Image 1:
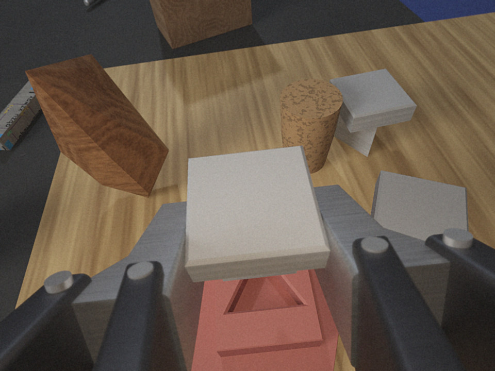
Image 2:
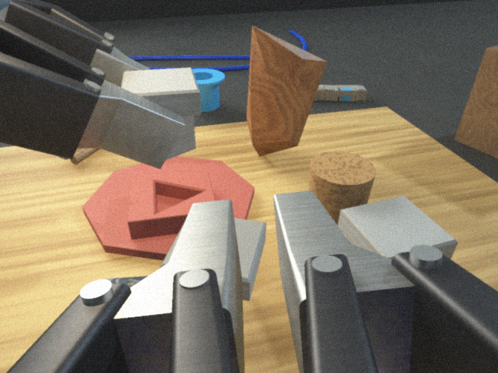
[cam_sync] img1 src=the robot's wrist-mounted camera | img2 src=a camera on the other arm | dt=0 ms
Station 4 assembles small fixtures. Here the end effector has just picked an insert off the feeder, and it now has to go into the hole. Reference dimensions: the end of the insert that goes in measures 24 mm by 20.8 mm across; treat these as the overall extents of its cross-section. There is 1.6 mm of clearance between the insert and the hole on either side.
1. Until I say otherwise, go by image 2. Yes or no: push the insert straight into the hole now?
Yes. It's lined up and straight, so slide it straight in.
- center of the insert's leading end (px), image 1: (257, 257)
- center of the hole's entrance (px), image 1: (263, 285)
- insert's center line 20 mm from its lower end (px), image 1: (254, 228)
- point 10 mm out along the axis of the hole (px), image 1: (262, 276)
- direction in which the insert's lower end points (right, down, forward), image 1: [0.07, 0.60, 0.80]
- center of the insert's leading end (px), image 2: (167, 151)
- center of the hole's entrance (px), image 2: (171, 193)
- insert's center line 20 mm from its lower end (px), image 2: (163, 113)
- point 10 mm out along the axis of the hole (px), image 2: (169, 178)
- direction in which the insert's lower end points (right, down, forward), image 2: [-0.01, 0.83, 0.56]
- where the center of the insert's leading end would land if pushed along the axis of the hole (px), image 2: (172, 192)
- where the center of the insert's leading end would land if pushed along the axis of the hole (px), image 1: (260, 284)
